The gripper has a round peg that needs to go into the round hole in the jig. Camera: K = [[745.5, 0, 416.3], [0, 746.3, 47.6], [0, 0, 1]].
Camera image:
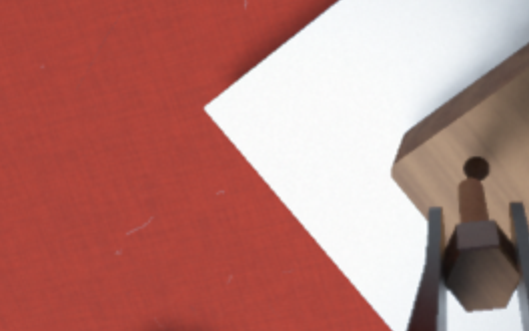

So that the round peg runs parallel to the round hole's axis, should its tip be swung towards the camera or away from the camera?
Towards

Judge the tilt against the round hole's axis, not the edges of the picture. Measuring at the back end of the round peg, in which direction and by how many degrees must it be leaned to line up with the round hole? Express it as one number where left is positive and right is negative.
+5°

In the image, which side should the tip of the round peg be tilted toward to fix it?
Right

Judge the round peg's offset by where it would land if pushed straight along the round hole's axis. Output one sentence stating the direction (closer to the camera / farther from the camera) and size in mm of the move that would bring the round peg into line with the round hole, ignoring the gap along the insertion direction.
Move it 1.0 mm closer to the camera.

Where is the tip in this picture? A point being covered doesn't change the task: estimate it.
[470, 189]

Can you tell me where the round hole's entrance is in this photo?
[476, 168]

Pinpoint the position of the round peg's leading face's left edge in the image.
[460, 188]

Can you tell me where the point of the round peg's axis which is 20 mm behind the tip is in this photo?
[475, 227]

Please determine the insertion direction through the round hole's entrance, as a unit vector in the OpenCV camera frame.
[0.11, -0.24, 0.97]

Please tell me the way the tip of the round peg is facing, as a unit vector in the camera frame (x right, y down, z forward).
[0.02, -0.19, 0.98]

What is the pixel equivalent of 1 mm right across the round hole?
4.3

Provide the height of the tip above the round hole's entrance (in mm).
9.5

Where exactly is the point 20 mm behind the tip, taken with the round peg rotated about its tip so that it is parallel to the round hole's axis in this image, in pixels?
[466, 232]

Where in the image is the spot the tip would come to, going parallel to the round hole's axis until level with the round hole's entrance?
[471, 172]
